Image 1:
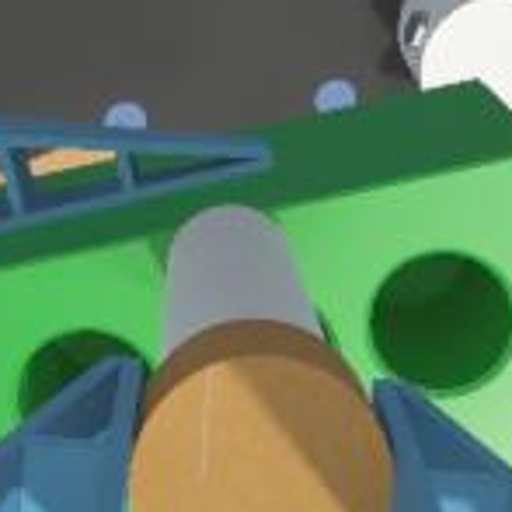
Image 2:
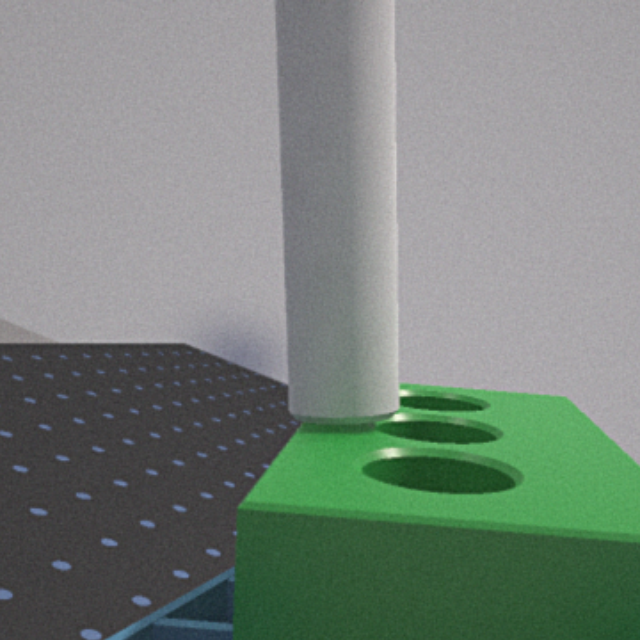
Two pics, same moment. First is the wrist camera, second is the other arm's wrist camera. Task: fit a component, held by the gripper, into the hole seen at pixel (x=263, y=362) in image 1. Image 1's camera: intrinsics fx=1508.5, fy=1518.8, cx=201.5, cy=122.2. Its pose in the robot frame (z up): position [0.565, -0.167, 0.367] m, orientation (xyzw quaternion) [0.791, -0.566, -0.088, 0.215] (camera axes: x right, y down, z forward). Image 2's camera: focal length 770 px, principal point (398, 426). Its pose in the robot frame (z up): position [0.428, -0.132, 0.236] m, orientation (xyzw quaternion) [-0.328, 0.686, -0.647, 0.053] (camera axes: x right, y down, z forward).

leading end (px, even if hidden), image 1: (230, 266)
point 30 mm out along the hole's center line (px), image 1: (274, 469)
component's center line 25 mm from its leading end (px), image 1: (237, 315)
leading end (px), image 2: (344, 416)
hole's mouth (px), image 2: (436, 427)
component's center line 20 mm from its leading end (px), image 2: (340, 264)
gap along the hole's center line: 0.8 mm
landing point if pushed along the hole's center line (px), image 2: (344, 421)
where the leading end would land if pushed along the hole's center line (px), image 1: (230, 264)

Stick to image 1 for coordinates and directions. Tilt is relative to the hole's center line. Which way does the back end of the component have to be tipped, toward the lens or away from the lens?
Away from the lens

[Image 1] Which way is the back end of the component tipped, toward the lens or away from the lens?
Toward the lens

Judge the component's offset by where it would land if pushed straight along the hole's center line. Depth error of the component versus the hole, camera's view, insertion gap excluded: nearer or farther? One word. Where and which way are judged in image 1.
nearer

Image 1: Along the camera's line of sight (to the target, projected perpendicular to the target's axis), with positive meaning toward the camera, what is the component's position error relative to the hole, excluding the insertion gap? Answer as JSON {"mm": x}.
{"mm": 12.1}

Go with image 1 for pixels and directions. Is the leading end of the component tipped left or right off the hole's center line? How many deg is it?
1° left
